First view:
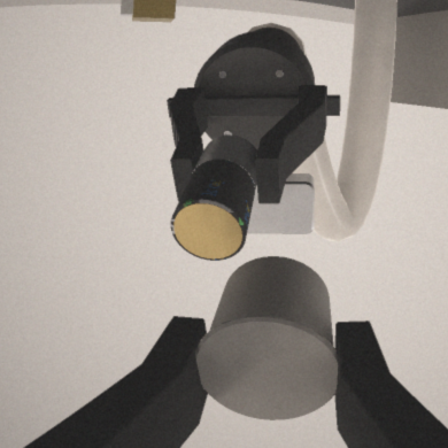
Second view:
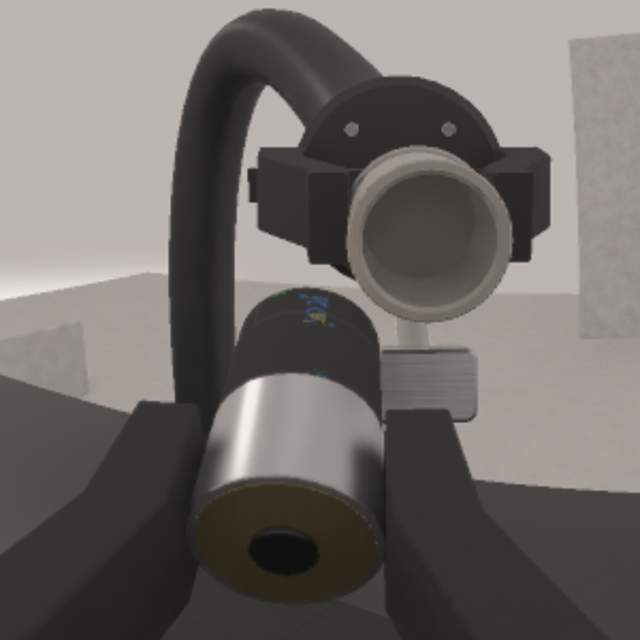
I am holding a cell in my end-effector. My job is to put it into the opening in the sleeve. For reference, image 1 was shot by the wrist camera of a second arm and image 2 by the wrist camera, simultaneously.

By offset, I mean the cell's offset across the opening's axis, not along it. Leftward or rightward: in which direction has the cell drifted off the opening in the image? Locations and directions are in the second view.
Leftward

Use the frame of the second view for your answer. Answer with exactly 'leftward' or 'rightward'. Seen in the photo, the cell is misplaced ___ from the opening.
leftward

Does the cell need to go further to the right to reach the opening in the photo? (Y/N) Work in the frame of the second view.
Y

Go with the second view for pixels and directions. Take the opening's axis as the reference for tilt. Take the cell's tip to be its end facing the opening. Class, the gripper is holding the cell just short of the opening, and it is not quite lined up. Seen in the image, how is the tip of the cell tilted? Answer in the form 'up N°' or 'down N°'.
up 15°

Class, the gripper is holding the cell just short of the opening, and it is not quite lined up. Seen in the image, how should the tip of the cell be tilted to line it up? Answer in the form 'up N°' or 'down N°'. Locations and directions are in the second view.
down 15°

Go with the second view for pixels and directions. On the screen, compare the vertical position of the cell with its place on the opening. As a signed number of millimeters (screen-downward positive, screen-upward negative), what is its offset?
+17.7 mm

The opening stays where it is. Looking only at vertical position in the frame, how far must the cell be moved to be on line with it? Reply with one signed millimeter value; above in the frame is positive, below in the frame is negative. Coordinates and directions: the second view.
+17.7 mm

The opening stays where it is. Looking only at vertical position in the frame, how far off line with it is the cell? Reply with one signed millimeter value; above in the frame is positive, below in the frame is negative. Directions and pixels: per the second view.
-17.7 mm
